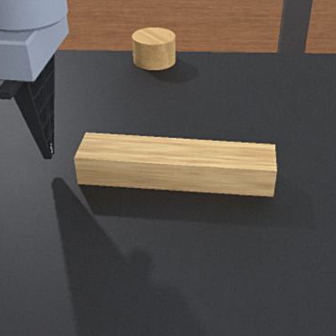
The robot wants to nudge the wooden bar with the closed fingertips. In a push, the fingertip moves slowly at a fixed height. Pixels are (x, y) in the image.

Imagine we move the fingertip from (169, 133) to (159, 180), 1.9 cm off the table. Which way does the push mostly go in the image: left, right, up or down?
down

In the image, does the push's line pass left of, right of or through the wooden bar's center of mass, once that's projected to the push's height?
Left of it

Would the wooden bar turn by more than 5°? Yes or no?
Yes
